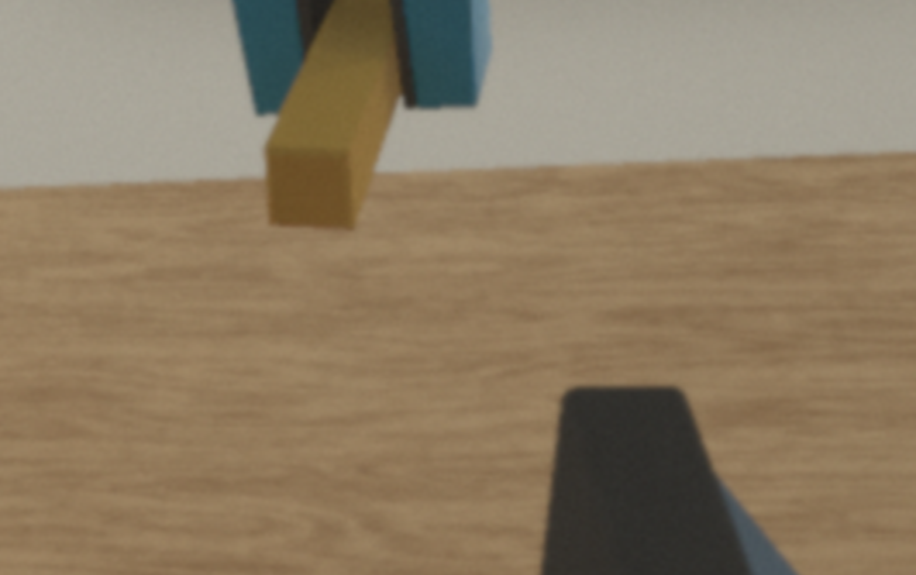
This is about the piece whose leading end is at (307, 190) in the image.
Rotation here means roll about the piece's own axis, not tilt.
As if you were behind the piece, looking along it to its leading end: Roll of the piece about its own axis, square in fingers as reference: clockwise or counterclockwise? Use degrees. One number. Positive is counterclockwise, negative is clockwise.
5
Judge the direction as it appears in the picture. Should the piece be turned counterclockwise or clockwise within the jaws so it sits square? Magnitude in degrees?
counterclockwise, 5°
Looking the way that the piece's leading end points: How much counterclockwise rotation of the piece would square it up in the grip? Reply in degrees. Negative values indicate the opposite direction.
-5
